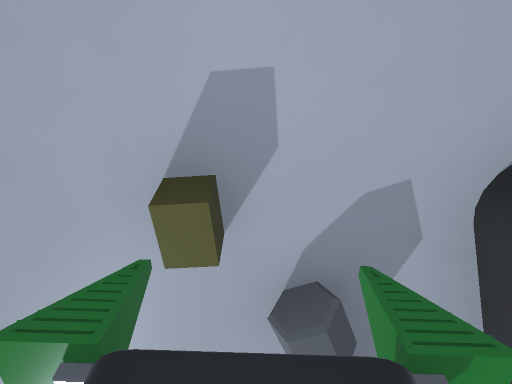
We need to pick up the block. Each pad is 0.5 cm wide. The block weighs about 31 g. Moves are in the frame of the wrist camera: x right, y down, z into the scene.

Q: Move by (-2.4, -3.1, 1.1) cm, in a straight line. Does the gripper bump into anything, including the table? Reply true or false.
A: false
